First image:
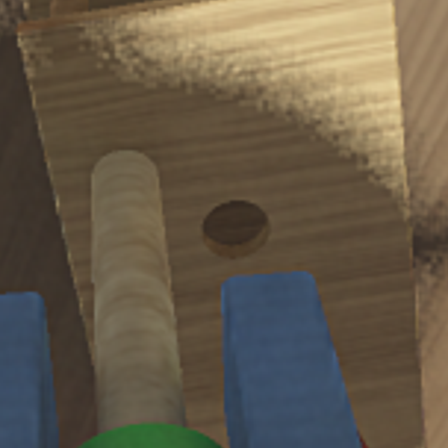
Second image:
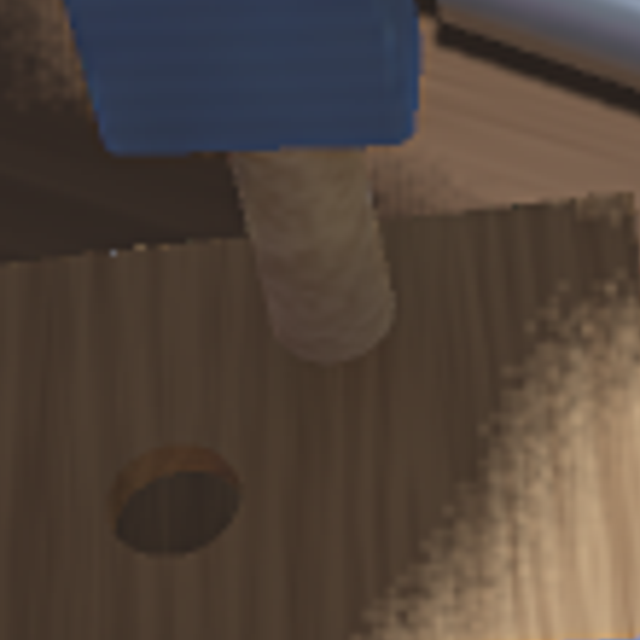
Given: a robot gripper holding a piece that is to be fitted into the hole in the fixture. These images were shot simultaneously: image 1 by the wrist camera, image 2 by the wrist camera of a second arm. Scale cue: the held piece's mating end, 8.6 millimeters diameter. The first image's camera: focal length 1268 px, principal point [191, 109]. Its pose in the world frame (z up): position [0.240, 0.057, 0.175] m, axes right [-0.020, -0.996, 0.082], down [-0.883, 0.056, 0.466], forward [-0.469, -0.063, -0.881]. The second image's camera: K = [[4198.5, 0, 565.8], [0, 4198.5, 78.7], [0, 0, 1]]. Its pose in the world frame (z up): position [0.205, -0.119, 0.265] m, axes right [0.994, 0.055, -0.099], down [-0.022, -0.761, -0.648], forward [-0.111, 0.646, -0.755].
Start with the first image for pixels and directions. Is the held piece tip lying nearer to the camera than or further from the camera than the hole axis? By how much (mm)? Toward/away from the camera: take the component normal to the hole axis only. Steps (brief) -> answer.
The first image: tip at [124, 179], hole at [235, 229]
The second image: tip at [333, 313], hole at [173, 499]
Let g be the gap along the axis, d the offset away from the first image's camera, and s the offset to the right in the first image
s ≈ -13.3 mm
In the first image it looks -9.1 mm out along the axis: 0.56 g + 0.83 d + 0.06 s = -9.1
In the second image it looks 14.2 mm across the axis (right is positive): -0.97 d - 0.25 s = 14.2
Solving: g = 1.8 mm, d = -11.2 mm
Answer: Nearer, 11.2 mm

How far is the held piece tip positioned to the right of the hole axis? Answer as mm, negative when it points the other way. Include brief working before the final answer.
Tip at [124, 179], hole at [235, 229]
Gap along the axis ≈ 1.7 mm
Pushed straight in, it lands at [124, 172]
Its miss has a component of 102.3 px to the left
Scale that way ≈ 7.67 px/mm
Offset = 102.3 / 7.67 = 13.3 mm
Answer: -13.3

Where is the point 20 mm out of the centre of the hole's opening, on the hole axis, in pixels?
[254, 322]

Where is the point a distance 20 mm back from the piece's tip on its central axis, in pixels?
[131, 270]

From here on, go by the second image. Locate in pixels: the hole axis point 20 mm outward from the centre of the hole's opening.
[120, 321]

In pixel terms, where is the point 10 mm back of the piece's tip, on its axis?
[312, 223]

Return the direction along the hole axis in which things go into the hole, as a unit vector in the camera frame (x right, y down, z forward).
[0.10, 0.65, 0.76]

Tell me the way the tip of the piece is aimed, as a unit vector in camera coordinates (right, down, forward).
[0.10, 0.65, 0.76]

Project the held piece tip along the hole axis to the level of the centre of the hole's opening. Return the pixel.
[336, 328]

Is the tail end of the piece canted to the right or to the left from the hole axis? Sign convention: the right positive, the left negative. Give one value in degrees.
0

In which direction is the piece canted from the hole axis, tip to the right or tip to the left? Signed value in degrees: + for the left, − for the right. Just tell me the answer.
0
